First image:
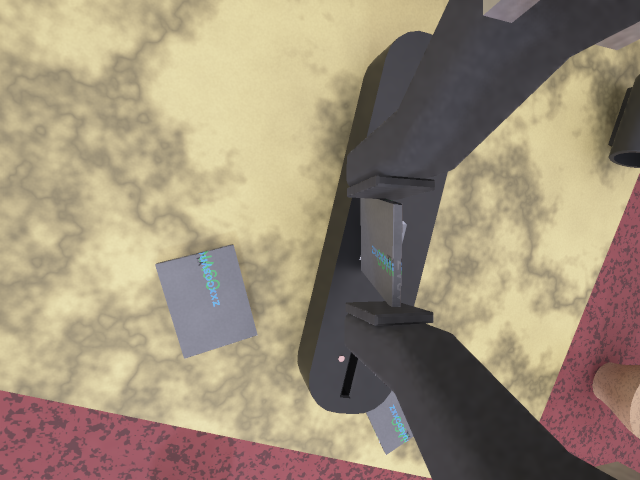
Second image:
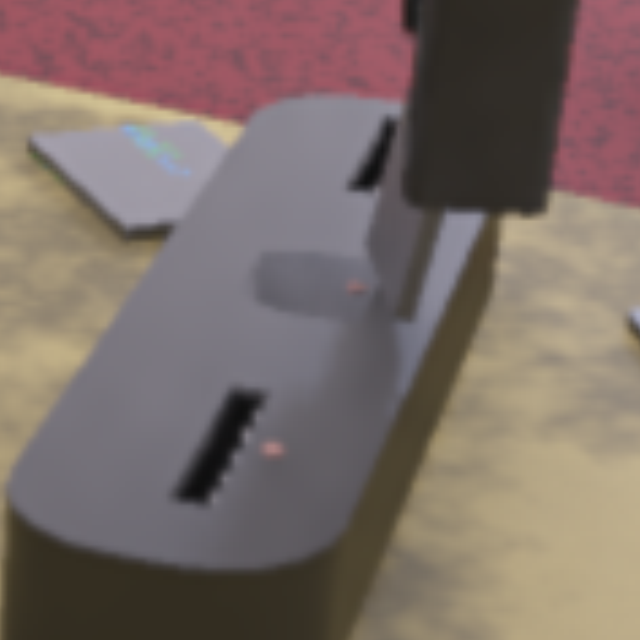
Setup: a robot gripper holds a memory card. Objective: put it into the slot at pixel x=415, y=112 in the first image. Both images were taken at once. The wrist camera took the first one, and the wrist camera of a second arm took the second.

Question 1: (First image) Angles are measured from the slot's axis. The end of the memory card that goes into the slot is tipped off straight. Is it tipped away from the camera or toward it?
away
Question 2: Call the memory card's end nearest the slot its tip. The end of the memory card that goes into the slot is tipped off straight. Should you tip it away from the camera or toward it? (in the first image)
toward
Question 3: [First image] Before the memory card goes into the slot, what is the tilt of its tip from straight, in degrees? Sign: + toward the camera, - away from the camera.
-10.5°
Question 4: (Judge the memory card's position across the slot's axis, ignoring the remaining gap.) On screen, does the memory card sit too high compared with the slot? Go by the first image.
No
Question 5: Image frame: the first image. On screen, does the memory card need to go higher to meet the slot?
Yes
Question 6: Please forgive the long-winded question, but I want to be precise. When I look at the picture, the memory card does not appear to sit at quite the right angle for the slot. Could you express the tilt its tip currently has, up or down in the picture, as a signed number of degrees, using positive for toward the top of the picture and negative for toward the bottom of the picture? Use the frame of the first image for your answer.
+3.7°
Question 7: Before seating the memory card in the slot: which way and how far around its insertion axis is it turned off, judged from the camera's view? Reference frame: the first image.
counterclockwise 16.8°
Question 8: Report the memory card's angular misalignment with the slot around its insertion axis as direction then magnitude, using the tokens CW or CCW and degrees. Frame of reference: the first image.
CCW 16.8
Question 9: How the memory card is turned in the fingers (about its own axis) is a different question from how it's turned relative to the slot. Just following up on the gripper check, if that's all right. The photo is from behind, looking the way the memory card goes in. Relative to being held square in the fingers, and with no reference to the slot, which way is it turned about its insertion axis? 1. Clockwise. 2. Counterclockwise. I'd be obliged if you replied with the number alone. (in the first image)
2
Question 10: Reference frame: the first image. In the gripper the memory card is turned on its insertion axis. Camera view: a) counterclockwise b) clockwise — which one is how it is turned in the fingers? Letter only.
a
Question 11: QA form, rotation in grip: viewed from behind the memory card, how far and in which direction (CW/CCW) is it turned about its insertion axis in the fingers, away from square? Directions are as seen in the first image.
4.1° CCW
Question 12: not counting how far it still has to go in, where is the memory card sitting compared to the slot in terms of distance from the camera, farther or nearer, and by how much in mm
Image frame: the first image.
nearer, 23.9 mm
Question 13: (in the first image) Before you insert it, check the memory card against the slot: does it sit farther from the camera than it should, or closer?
Closer
